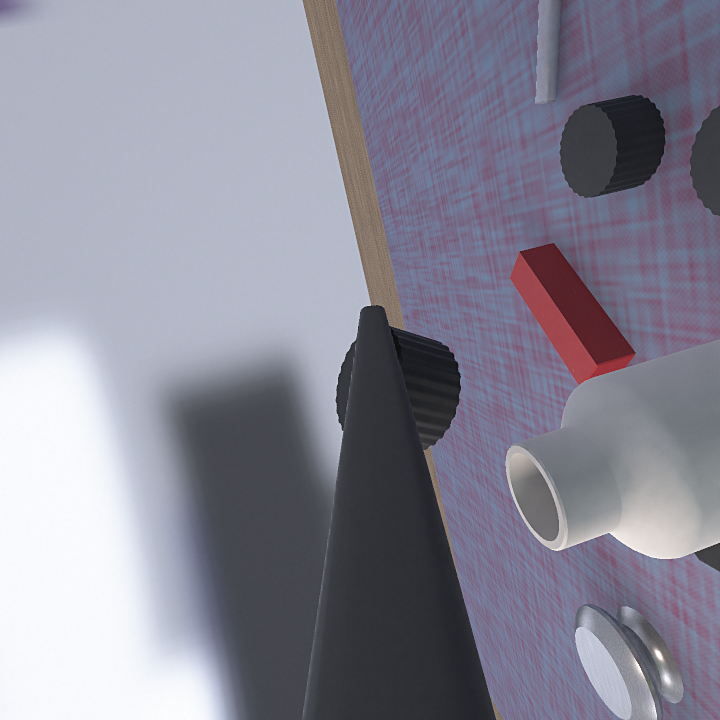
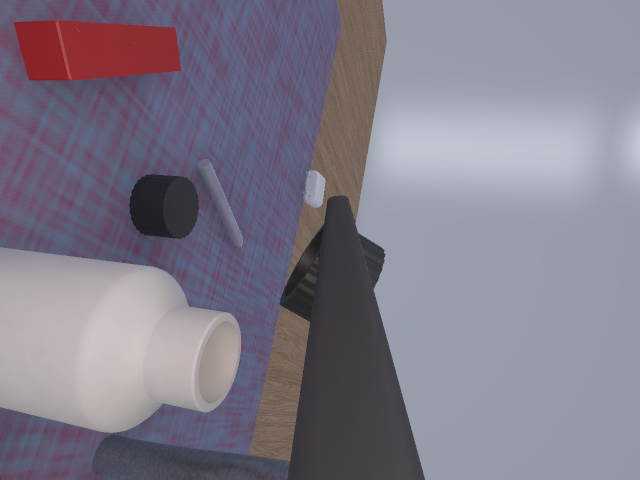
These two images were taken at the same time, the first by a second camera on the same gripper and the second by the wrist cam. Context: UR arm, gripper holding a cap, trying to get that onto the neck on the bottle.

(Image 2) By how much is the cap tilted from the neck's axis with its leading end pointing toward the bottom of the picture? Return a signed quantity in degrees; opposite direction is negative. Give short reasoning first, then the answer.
Leading end at [305, 260]
10 mm back along its center line: [333, 276]
If it were straight, that would be at [337, 264]
The difference has a component of 11.8 px toward the bottom of the picture
At about 3.29 px/mm, that's 11.8 / 3.29 = 3.6 mm
Its tail end leans asin(3.6 / 10) = 21° that way, so its leading end points toward the top of the picture
Final answer: -21
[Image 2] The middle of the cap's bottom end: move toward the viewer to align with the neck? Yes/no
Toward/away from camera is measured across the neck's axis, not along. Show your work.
Image 2: leading end at [305, 260], neck at [220, 361]
Image 1: leading end at [421, 394], neck at [532, 496]
Let g be the gap along the axis, d the offset away from image 2's camera, and s the offset downward in image 2
s ≈ -30.2 mm
In image 2 it looks 18.1 mm out along the axis: 0.9 g + 0.43 d + 0.06 s = 18.1
In image 1 it looks -34.1 mm across the axis (down is positive): -0.93 d + 0.38 s = -34.1
Solving: g = 10.5 mm, d = 24.3 mm
Final answer: yes
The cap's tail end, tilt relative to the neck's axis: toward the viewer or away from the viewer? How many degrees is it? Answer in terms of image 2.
away, 28°
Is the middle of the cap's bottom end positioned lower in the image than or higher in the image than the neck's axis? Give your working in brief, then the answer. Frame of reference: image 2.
Leading end at [305, 260], neck at [220, 361]
Gap along the axis ≈ 10.5 mm
Pushed straight on, it lands at [273, 256]
Its miss has a component of 109.8 px toward the top of the picture
Scale that way ≈ 3.63 px/mm
Offset = 109.8 / 3.63 = 30.2 mm
Final answer: higher
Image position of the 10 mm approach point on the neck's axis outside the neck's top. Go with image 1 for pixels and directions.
[491, 510]
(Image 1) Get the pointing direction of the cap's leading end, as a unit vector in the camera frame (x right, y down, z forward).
[0.84, 0.22, 0.50]
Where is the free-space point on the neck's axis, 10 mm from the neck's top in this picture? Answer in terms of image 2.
[257, 368]
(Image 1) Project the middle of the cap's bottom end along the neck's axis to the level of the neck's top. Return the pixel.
[456, 384]
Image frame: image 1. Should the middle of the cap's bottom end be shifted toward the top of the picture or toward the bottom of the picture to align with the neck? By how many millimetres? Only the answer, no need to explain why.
down, 31.2 mm
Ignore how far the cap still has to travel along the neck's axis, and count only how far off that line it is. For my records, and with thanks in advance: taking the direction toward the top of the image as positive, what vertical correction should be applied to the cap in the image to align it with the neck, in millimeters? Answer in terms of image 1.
-31.2 mm
